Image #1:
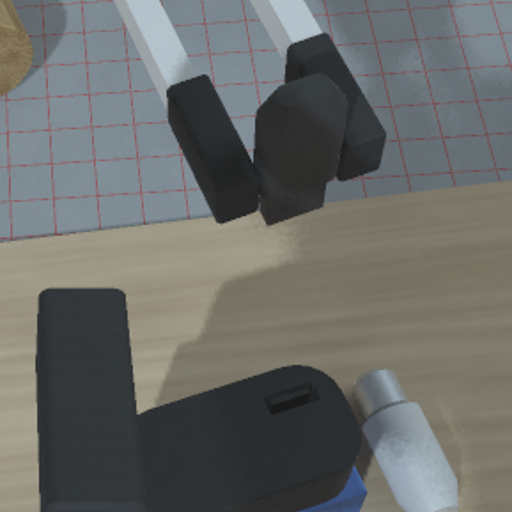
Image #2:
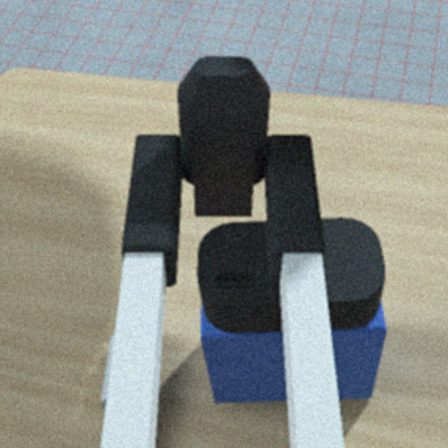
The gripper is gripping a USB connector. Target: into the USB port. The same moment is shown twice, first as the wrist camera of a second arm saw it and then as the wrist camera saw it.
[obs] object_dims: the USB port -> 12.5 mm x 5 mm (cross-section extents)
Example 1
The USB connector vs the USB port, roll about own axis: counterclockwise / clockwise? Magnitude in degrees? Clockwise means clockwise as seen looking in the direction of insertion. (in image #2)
0°
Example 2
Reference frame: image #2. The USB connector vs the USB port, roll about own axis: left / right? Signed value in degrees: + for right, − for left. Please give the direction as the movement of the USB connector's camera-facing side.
0
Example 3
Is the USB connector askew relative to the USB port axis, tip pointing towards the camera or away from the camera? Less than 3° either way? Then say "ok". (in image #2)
ok
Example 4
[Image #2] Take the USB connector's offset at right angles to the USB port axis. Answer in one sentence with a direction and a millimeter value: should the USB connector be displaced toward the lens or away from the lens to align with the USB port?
It should be displaced 15.4 mm away from the lens.
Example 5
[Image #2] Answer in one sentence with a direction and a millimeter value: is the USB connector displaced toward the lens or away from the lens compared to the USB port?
It is displaced 15.4 mm toward the lens.
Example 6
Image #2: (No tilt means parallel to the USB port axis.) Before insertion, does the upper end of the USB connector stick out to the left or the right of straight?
right
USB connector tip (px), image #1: [290, 208]
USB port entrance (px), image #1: [291, 398]
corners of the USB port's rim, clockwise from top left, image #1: [262, 397], [312, 381], [321, 399], [271, 415]
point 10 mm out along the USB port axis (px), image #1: [297, 378]
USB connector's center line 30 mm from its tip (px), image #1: [300, 121]
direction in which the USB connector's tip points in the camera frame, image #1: [0.13, 0.47, 0.87]
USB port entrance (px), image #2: [236, 279]
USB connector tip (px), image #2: [223, 209]
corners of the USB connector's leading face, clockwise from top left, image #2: [195, 200], [251, 201], [252, 218], [194, 217]
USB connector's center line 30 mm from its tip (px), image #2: [223, 106]
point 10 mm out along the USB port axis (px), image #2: [234, 261]
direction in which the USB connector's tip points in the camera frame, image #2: [-0.01, 0.69, 0.72]
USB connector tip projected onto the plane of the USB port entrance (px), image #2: [238, 329]
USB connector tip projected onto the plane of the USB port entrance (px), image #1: [263, 343]
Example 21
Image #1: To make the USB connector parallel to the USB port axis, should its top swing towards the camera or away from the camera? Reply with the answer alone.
away
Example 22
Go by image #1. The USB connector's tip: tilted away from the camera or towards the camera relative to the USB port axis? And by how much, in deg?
away, 4°
